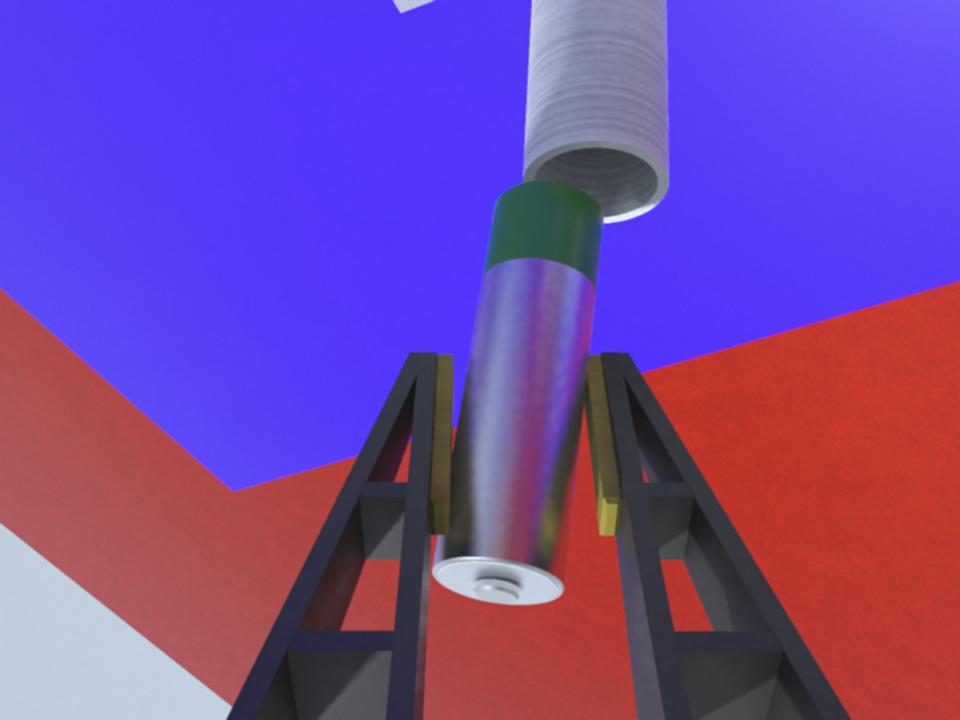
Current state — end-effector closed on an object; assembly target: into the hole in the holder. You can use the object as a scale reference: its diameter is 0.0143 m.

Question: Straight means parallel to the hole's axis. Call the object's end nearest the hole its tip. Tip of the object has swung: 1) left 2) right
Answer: 2
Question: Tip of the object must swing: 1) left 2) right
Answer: 1
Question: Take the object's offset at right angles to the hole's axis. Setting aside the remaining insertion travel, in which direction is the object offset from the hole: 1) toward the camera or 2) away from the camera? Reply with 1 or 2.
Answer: 2
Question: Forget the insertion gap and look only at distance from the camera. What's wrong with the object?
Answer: Too far from the camera.
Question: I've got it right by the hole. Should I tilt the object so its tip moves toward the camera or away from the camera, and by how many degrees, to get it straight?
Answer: Tip toward the camera, 5°
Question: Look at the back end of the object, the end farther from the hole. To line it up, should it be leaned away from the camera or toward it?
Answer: Away
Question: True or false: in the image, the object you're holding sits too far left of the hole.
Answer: True
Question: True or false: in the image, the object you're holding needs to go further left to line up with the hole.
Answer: False
